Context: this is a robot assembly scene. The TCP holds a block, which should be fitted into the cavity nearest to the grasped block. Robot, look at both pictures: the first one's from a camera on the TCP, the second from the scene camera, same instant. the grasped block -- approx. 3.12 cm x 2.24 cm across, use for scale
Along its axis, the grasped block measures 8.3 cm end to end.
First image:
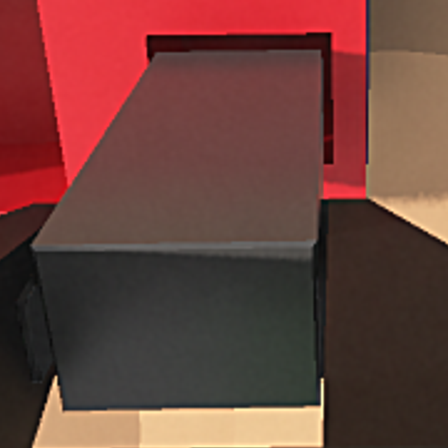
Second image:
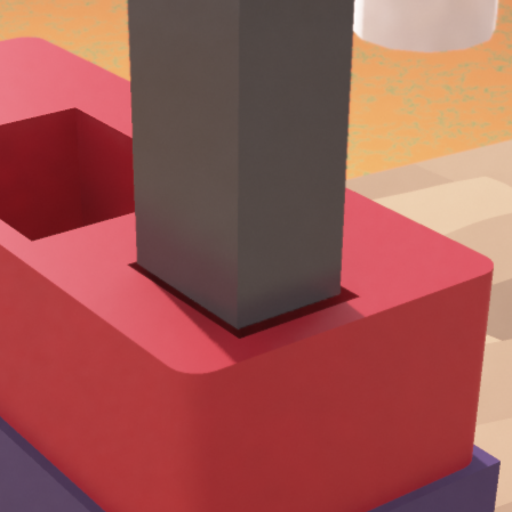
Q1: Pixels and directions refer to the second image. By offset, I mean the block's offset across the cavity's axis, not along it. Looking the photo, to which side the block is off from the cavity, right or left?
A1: Left
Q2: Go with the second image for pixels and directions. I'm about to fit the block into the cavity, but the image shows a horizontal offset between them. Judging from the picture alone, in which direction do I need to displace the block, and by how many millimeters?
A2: Right, 0.8 mm.
